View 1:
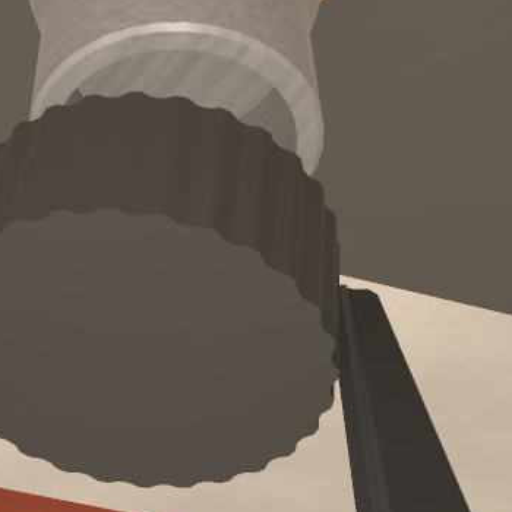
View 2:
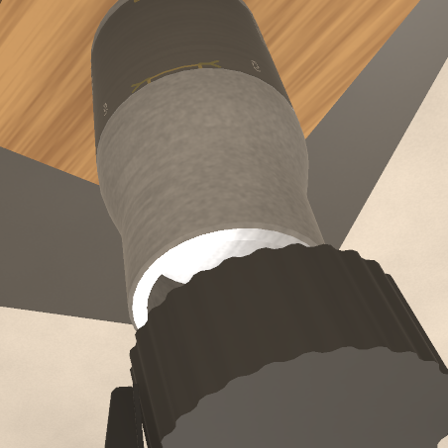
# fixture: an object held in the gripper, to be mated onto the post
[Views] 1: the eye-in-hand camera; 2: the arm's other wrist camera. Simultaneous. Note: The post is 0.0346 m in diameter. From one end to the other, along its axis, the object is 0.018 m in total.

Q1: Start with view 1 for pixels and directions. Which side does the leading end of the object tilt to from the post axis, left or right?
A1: right

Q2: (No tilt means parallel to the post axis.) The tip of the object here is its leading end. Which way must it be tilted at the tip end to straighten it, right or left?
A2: left

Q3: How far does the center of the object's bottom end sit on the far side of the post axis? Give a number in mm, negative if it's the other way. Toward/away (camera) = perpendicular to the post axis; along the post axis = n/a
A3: 4

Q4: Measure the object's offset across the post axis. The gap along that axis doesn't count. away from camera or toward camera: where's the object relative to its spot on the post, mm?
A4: away from camera, 4 mm

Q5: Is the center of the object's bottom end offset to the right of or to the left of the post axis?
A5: left

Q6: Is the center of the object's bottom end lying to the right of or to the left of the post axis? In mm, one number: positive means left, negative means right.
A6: 3

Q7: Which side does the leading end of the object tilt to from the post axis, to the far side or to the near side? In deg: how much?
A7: far side, 3°

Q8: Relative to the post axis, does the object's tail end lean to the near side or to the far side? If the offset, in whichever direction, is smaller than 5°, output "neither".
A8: neither

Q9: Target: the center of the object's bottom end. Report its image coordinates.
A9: (150, 241)

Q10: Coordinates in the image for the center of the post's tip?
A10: (175, 145)

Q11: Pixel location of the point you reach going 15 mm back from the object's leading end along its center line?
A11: (131, 343)

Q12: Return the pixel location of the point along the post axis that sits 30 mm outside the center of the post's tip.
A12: (176, 351)

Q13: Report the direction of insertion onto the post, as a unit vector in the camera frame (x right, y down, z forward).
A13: [0.02, -0.66, 0.75]

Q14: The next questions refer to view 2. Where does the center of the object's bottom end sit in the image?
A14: (264, 342)

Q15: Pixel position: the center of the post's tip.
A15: (232, 303)

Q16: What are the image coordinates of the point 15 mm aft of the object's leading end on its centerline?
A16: (299, 429)

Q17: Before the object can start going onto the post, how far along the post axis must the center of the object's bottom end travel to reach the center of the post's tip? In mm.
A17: 12 mm

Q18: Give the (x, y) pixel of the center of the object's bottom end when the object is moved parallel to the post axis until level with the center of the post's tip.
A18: (249, 286)

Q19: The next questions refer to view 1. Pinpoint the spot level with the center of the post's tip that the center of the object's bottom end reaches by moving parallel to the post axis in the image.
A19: (151, 169)

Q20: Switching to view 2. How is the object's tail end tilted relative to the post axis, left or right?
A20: right

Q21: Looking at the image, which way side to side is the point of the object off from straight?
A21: Left
